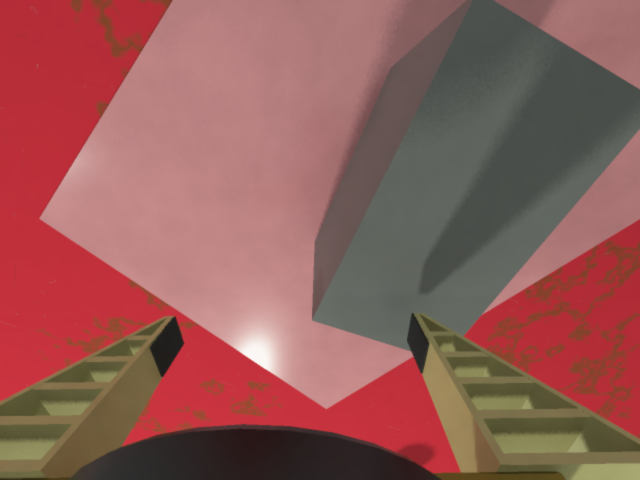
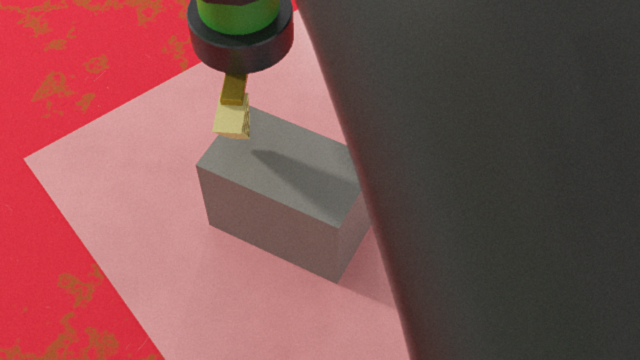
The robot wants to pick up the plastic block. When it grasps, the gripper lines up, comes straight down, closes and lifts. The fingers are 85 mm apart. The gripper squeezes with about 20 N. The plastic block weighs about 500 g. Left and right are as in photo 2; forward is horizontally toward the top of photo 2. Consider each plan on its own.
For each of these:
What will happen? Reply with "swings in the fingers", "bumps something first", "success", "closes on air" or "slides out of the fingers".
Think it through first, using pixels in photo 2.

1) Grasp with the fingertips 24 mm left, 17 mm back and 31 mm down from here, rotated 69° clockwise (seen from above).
Open fingertips: (162, 145) and (274, 120)
Their height above the table: 57 mm
Way in: clear.
The fingers overlap it by 22 mm from their tips.
They meet a corner or a slope.
That's too steep for friction to hold.
Answer: slides out of the fingers

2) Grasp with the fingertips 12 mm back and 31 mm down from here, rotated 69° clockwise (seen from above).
Open fingertips: (195, 140) and (305, 115)
Their height above the table: 58 mm
Way in: clear.
The fingers overlap it by 21 mm from their tips.
They meet a corner or a slope.
That's too steep for friction to hold.
Answer: slides out of the fingers
